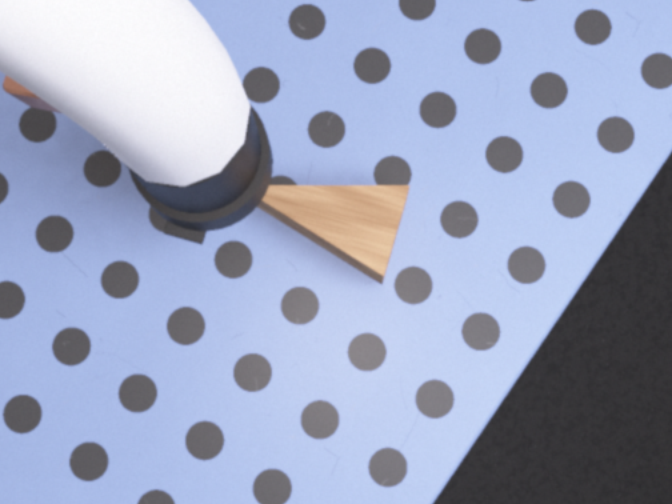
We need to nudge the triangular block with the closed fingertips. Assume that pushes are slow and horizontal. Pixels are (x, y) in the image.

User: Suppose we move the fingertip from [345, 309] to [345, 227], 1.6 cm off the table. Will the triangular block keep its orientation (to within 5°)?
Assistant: No
